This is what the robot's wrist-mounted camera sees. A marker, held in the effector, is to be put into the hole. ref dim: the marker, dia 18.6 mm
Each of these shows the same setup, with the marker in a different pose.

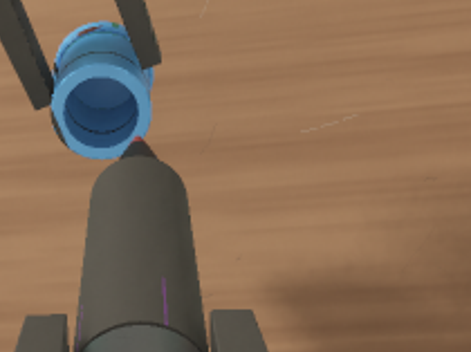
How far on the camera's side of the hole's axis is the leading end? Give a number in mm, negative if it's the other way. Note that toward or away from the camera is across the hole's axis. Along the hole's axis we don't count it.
2.3
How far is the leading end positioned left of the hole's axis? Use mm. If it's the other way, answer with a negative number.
-8.9
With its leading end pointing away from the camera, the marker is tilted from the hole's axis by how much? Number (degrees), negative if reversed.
2

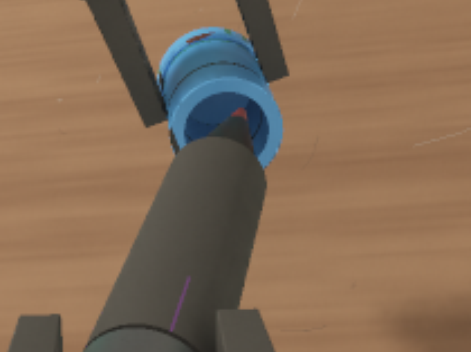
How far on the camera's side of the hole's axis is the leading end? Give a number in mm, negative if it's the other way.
4.0
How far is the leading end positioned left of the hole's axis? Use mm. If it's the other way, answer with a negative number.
-4.5

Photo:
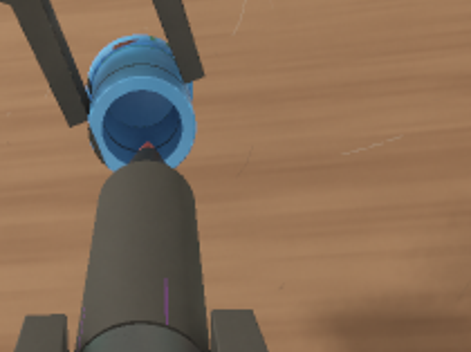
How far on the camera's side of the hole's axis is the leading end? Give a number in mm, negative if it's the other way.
-1.4
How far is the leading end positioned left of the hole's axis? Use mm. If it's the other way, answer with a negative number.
-1.1
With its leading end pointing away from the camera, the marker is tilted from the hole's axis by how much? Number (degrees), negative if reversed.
1
